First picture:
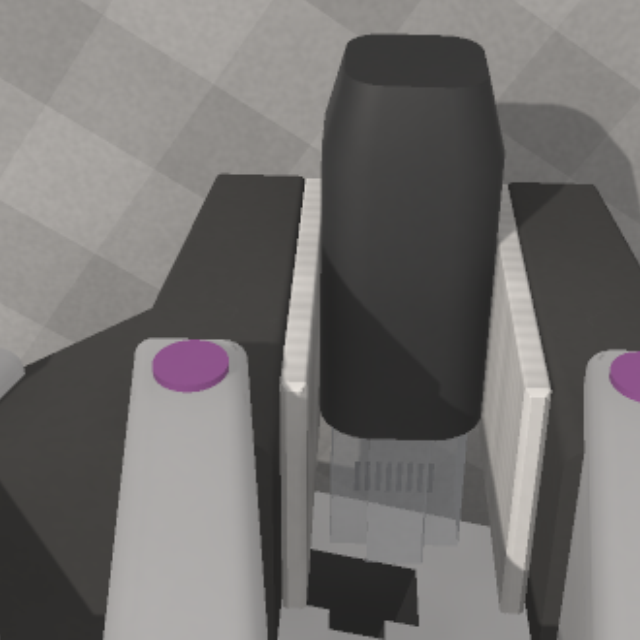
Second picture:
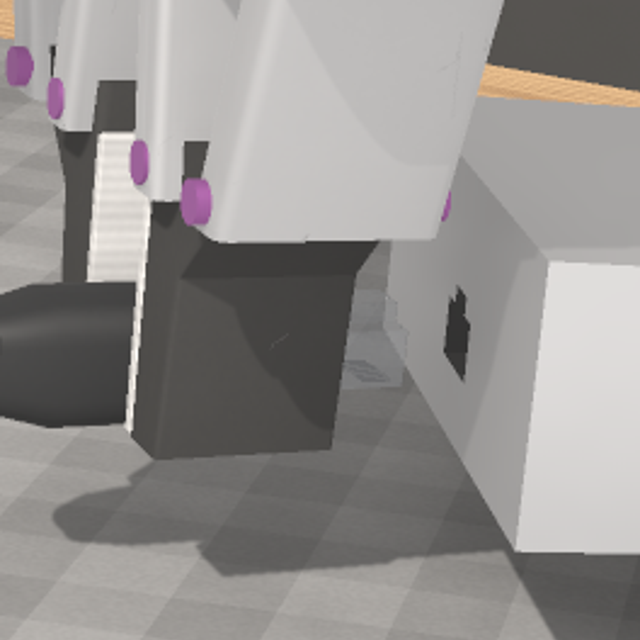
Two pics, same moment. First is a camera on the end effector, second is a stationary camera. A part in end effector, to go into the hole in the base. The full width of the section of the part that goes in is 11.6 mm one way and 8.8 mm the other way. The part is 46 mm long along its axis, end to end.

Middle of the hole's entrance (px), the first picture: [357, 585]
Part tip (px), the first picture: [393, 520]
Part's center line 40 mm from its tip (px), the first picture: [412, 130]
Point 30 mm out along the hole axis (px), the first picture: [452, 336]
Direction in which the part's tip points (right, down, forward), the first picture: [-0.03, 0.89, 0.46]
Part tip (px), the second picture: [385, 342]
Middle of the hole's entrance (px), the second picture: [456, 338]
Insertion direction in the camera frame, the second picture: [0.95, 0.05, 0.32]
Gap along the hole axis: 0.79 cm
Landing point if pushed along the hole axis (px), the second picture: [453, 345]
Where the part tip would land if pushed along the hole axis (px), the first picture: [370, 578]
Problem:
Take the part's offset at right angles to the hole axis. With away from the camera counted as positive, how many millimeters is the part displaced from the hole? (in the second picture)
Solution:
1.6 mm
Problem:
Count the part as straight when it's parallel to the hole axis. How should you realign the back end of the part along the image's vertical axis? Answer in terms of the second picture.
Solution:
Tilt it up
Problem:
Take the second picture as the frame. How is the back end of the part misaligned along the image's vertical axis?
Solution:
Tilted down
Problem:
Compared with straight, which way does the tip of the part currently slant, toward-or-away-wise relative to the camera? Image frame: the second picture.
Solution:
Away from the camera
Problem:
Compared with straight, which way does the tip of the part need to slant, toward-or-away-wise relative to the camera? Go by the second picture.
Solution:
Toward the camera
